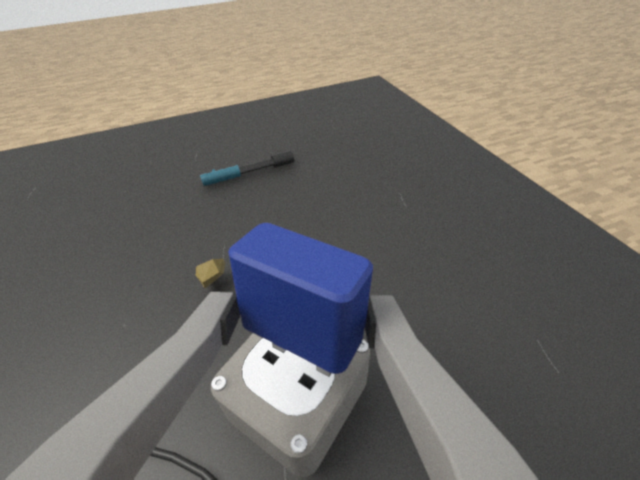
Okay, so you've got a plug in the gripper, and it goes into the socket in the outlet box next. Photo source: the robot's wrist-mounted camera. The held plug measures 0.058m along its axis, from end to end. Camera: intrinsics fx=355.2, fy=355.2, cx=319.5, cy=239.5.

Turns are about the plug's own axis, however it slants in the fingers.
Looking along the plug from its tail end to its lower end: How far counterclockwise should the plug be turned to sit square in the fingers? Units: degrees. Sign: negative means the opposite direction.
29
